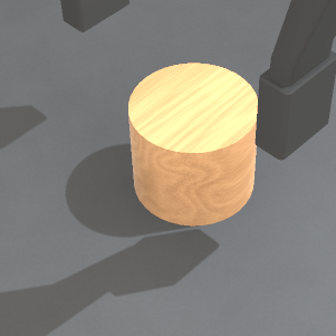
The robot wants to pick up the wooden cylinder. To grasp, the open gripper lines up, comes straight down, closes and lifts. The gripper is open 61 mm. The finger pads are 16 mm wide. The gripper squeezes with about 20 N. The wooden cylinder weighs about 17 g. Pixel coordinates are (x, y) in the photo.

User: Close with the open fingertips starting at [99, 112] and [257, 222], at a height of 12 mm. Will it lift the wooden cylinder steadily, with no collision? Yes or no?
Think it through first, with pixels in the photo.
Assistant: Way in: clear.
The fingers overlap it by 17 mm from their tips.
Width at the pads: 34 mm
Once gripped, the pads press on it head-on.
Weight: about 17 g
Center of mass: [193, 144], 8 mm horizontally from the middle of where it's gripped
The pads can hold that.
Answer: Yes
